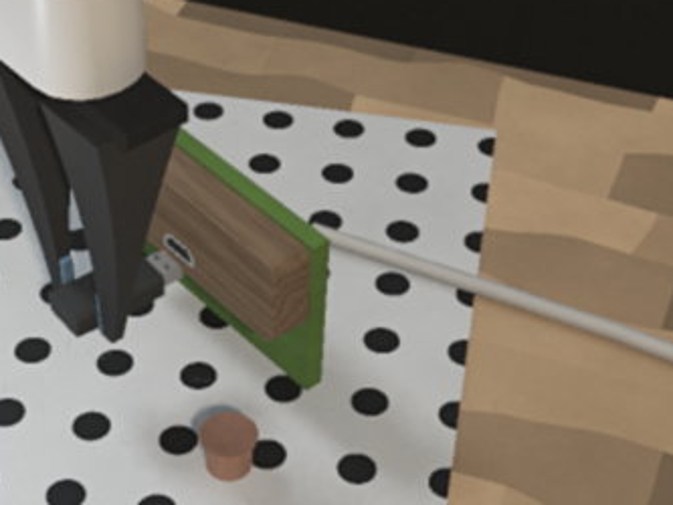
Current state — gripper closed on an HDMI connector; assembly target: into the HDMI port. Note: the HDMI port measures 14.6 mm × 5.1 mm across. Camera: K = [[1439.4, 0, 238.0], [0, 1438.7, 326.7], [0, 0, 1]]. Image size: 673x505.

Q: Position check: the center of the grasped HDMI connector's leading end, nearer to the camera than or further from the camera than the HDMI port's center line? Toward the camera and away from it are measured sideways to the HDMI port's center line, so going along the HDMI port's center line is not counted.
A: nearer
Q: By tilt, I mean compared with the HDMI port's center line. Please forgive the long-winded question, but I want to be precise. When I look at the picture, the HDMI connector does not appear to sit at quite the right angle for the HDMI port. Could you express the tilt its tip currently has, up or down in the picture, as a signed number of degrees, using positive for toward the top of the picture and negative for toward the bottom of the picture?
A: -2°
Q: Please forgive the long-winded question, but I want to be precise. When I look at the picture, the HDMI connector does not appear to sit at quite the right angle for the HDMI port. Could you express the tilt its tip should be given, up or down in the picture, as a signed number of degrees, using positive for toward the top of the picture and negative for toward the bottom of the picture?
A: +2°
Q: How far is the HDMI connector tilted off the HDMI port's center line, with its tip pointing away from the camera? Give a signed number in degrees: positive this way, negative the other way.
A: -2
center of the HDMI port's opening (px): [178, 249]
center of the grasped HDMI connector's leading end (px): [171, 262]
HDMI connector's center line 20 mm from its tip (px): [124, 285]
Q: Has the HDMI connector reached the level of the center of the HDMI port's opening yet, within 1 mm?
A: no
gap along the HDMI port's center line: 8 mm
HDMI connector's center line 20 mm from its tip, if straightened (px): [126, 286]
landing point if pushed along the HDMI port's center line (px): [189, 252]
